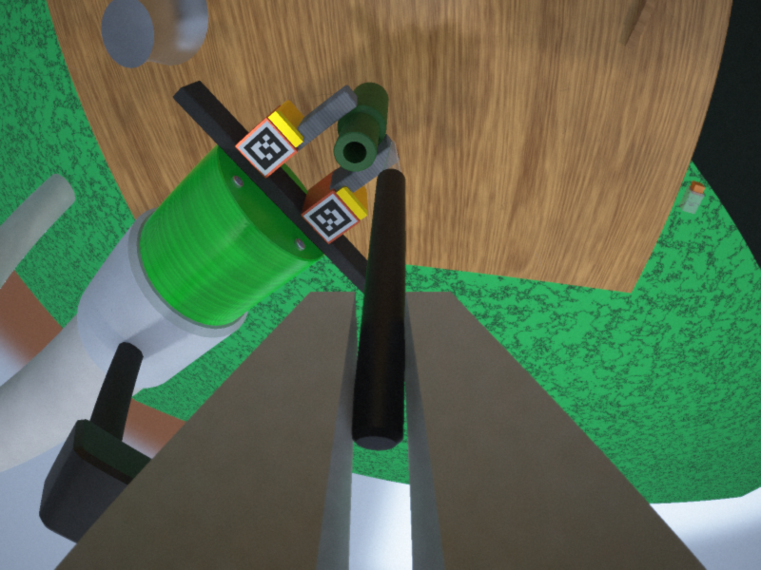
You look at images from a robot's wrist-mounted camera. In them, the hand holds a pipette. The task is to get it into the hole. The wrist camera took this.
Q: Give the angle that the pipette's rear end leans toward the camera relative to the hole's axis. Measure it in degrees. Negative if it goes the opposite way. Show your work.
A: Tip at [393, 142]
50 mm back along its center line: [387, 242]
If it were straight, that would be at [391, 223]
The difference has a component of 20.7 px away from the camera
At about 4.12 px/mm, that's 20.7 / 4.12 = 5.0 mm
Its rear end leans asin(5.0 / 50) = 6° that way, so its tip points toward the camera
Final answer: -6

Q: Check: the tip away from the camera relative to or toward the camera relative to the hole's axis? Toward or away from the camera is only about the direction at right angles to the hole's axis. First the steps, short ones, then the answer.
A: Tip at [393, 142], hole at [354, 152]
Gap along the axis ≈ 0.3 mm
Pushed straight in, it lands at [393, 142]
Its miss has a component of 15.9 px toward the camera
Scale that way ≈ 2.91 px/mm
Offset = 15.9 / 2.91 = 5.5 mm
Final answer: toward

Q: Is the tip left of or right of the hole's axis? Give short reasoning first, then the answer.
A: Tip at [393, 142], hole at [354, 152]
Gap along the axis ≈ 0.3 mm
Pushed straight in, it lands at [393, 142]
Its miss has a component of 36.4 px right
Scale that way ≈ 3.16 px/mm
Offset = 36.4 / 3.16 = 11.5 mm
Final answer: right
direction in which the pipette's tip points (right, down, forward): [0.05, -0.72, 0.70]
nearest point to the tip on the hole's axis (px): [354, 152]
